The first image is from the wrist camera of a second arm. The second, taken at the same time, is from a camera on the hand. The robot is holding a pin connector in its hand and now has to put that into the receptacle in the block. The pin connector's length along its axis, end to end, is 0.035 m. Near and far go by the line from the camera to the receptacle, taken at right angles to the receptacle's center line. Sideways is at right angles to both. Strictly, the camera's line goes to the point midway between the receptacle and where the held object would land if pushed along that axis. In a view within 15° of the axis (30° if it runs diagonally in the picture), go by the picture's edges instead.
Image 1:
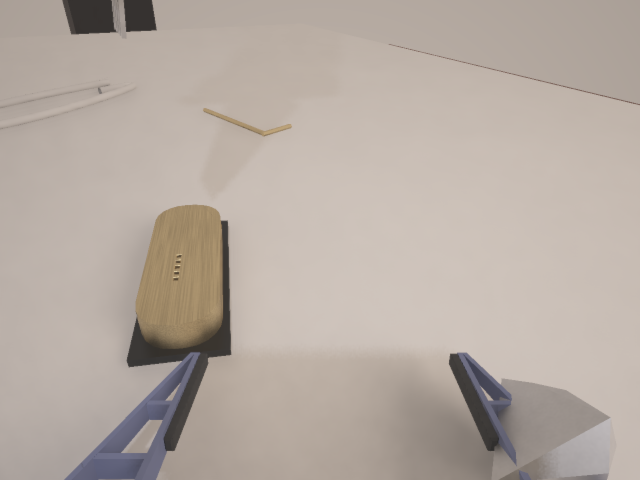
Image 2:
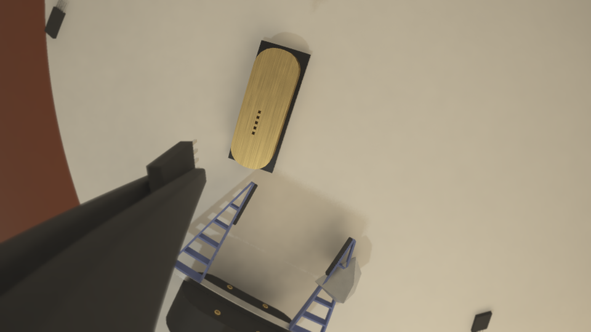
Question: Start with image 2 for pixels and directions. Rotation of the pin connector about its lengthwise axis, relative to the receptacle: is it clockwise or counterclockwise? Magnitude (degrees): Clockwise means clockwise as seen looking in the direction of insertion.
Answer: Counterclockwise, 18°
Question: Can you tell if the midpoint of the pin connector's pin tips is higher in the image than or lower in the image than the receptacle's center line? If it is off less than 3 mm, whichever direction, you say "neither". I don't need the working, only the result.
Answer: neither
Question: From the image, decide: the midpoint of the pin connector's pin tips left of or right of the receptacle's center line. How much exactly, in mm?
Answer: Left, 3 mm
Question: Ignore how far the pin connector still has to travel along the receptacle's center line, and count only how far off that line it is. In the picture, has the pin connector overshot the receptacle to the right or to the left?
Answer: It has overshot to the left.
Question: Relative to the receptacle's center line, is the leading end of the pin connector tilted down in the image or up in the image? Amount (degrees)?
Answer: Up, 1°
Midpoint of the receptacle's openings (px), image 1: (177, 266)
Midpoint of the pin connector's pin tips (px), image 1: (120, 33)
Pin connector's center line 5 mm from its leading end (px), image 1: (118, 12)
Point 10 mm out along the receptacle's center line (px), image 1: (173, 244)
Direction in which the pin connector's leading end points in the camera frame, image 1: [-0.15, 0.84, 0.51]
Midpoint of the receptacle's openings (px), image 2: (256, 122)
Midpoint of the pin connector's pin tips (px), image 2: (197, 159)
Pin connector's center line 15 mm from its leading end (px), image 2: (183, 173)
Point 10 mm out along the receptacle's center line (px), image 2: (252, 125)
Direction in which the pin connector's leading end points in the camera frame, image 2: [0.00, -0.33, 0.94]
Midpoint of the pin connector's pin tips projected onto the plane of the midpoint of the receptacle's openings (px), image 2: (251, 121)
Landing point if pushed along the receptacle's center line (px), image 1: (168, 268)
